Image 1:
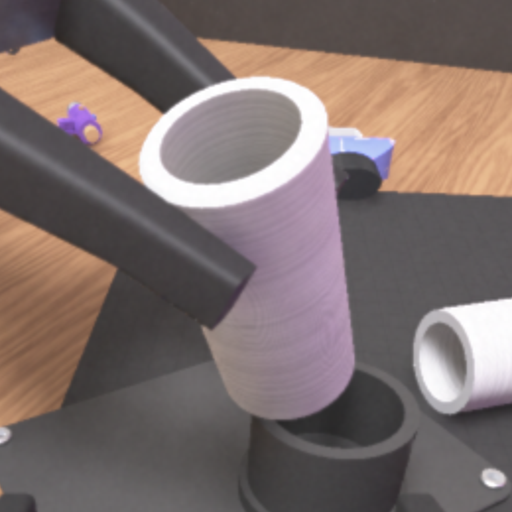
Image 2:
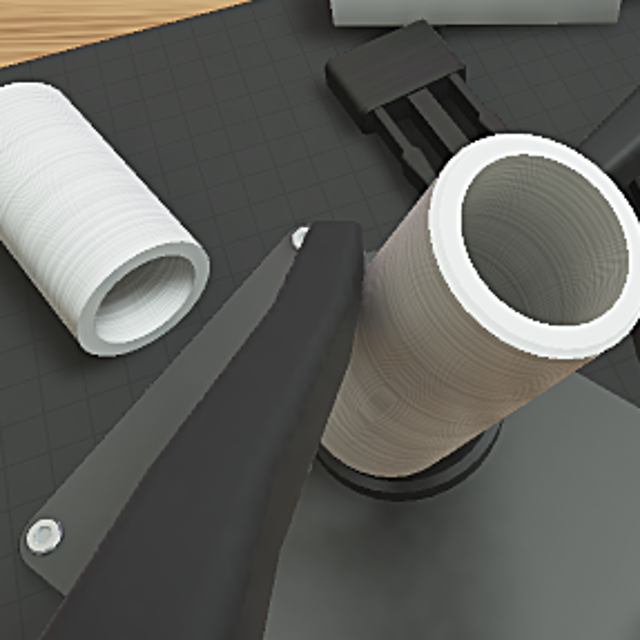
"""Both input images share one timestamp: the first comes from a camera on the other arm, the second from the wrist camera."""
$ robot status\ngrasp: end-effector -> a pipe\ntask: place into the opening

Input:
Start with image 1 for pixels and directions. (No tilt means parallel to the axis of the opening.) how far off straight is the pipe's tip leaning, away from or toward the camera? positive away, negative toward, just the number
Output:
+21°

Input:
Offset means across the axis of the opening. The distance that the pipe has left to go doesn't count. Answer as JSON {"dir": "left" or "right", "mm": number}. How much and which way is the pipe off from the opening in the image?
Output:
{"dir": "left", "mm": 11.9}

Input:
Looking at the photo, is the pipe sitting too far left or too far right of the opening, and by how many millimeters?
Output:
Too far left, 11.9 mm

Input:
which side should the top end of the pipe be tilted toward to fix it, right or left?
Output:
right

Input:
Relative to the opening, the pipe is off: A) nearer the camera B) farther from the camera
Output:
B

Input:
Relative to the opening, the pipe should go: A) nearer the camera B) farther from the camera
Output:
A
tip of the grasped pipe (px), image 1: (287, 364)
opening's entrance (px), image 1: (335, 403)
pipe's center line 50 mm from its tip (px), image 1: (242, 186)
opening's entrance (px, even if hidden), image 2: (396, 335)
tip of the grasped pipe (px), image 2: (386, 385)
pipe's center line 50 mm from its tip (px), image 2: (512, 268)
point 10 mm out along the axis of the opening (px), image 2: (393, 308)
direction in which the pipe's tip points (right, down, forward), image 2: [-0.39, 0.50, 0.77]
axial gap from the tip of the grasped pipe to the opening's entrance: 6.1 mm
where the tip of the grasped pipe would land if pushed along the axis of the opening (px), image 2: (388, 400)
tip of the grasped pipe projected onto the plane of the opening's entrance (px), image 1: (284, 385)

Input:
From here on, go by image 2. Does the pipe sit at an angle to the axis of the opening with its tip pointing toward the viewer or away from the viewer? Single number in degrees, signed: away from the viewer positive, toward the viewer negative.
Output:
10

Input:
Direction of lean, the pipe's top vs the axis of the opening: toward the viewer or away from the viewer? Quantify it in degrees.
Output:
toward, 10°

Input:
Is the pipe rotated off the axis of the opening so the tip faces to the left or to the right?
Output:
left

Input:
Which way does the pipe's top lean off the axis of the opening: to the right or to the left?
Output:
right
